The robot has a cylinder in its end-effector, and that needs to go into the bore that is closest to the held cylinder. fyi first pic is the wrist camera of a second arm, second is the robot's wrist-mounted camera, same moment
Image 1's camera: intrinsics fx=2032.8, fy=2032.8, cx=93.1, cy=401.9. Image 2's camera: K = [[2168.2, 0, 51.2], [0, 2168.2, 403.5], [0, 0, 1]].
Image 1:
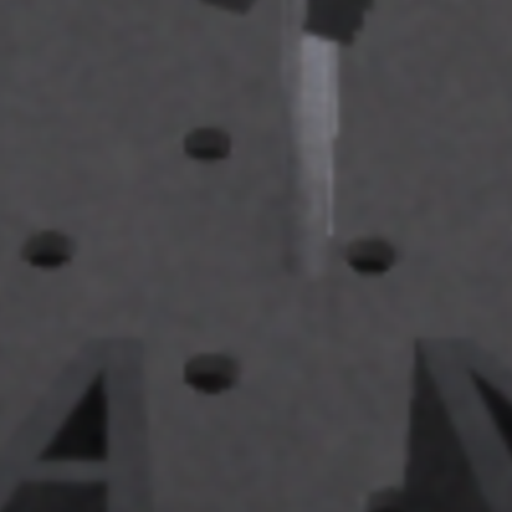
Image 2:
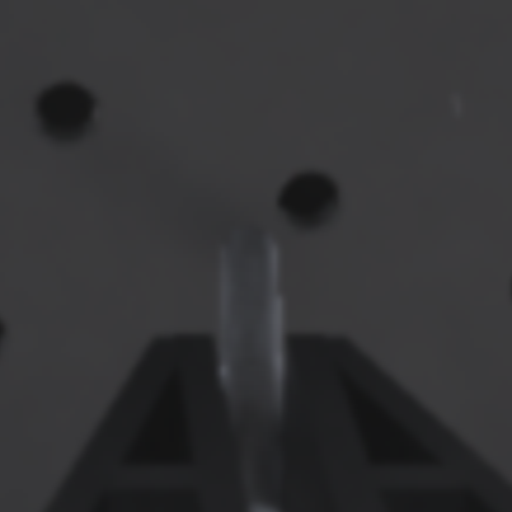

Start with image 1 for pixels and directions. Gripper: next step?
Swing the cylinder's back end 4° to the right, pivoting on its tip. Move the cylinder 6.9 mm to the right and 3.4 mm further from the camera. Then push it straight in.
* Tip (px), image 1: (307, 263)
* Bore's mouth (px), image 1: (370, 252)
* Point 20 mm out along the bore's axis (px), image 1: (389, 121)
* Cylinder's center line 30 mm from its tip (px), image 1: (310, 53)
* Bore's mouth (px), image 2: (309, 202)
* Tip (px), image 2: (250, 251)
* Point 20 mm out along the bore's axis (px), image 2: (332, 281)
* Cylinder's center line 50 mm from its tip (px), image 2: (252, 487)
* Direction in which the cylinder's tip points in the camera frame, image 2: [0.08, -0.45, 0.89]
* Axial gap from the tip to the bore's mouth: 0.4 mm
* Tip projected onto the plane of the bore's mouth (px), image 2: (249, 250)
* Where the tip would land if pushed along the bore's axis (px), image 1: (306, 266)
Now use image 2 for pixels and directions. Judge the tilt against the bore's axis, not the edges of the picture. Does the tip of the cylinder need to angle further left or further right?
Further left
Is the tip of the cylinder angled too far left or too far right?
Too far right
